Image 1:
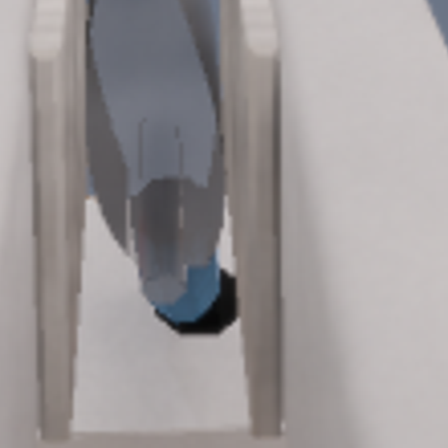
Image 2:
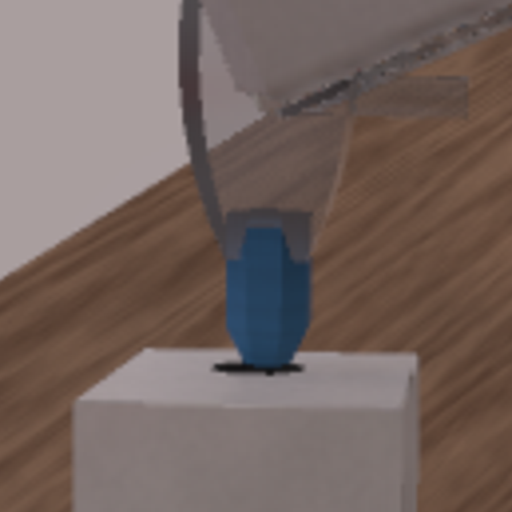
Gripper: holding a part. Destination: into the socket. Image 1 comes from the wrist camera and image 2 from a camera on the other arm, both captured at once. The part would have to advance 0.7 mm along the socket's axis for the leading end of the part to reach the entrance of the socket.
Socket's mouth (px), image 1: x=199, y=299
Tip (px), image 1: x=184, y=303
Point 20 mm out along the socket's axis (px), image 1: x=186, y=105
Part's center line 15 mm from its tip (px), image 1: x=164, y=163
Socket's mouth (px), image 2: x=258, y=367
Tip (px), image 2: x=267, y=361
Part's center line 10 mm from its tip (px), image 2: x=269, y=217
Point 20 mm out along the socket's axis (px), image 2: x=259, y=80
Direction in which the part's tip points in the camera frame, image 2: [-0.01, 0.98, 0.18]
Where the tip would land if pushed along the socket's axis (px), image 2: x=267, y=370
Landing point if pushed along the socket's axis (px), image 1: x=184, y=308

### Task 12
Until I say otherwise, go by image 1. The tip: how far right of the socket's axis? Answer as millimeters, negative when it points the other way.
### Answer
-1.1

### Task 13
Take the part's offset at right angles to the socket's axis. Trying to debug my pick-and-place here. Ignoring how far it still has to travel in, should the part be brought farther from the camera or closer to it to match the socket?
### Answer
Farther

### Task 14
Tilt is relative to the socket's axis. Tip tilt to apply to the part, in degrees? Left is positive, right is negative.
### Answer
+2.6°

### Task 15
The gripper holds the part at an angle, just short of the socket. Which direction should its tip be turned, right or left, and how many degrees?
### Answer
Left, 2.6 degrees

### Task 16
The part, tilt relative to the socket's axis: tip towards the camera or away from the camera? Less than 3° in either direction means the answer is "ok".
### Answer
ok

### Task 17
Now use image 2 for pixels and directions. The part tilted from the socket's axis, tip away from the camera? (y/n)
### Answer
Yes
